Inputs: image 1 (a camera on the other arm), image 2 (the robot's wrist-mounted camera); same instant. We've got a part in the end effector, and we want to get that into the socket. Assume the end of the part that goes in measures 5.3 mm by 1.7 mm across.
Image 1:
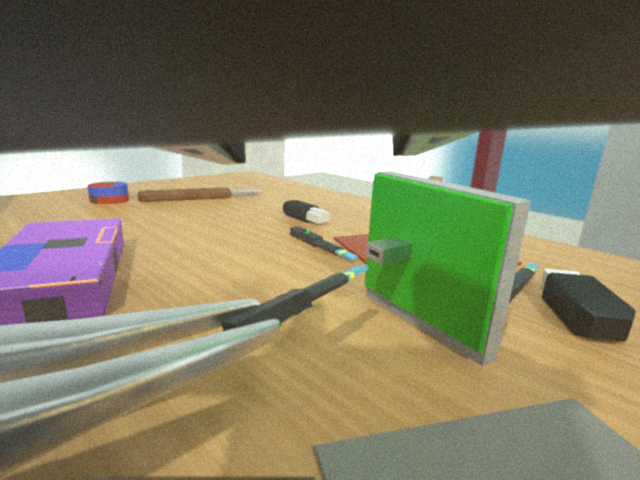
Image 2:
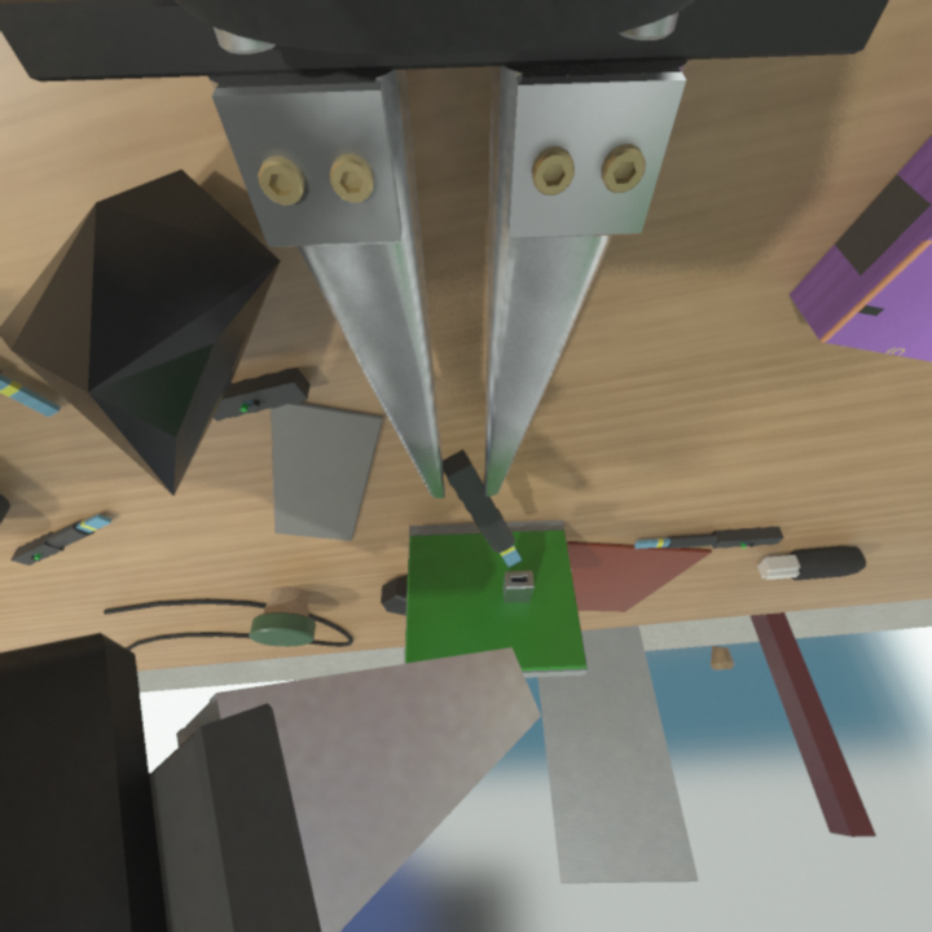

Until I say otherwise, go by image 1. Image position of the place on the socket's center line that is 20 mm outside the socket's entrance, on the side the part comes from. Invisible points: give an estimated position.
[334, 262]
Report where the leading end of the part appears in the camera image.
[363, 267]
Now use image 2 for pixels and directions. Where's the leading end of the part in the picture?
[514, 561]
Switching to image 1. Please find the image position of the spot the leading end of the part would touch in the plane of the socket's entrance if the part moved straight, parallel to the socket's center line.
[376, 264]
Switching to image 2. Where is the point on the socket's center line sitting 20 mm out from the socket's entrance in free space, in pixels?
[523, 557]
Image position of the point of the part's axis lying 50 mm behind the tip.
[474, 494]
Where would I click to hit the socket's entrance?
[519, 579]
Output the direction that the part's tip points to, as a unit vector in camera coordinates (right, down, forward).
[0.31, 0.54, 0.79]
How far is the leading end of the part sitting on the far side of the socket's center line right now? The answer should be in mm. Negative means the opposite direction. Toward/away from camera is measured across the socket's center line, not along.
+3.4
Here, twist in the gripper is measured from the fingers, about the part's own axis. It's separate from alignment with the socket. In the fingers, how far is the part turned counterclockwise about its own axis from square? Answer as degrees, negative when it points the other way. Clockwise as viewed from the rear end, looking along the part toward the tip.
+20
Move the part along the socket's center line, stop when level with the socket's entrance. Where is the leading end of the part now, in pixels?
[513, 569]
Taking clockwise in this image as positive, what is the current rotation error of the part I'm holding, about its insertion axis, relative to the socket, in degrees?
-20°
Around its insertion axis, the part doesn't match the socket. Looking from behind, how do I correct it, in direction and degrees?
Clockwise by 20°
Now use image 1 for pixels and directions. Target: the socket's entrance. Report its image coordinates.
[373, 253]
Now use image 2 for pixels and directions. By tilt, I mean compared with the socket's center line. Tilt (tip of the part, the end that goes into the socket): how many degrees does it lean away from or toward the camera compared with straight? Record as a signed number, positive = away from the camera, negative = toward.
4°
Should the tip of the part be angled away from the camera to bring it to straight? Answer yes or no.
no
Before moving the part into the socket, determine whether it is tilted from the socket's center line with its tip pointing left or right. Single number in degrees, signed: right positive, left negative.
+16
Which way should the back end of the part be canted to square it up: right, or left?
It should be canted right.
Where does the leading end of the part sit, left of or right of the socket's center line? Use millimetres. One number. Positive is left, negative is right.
+3.0
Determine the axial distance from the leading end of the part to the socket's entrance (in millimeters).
7.0 mm
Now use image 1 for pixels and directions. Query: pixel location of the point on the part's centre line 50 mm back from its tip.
[273, 311]
